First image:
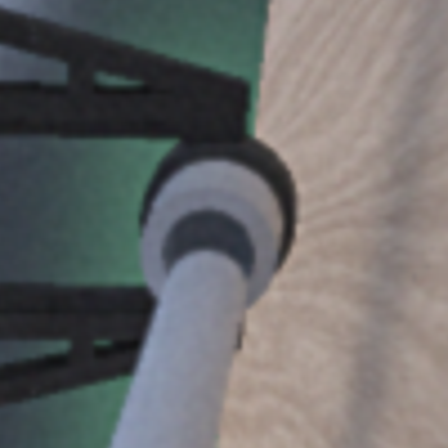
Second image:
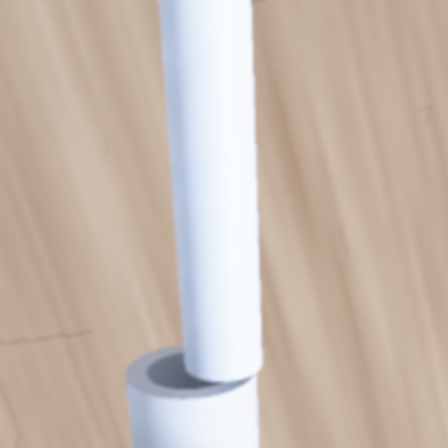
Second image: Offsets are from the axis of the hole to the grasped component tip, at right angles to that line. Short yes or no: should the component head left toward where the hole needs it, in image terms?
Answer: Yes
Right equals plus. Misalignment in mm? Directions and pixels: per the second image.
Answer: 3.4 mm
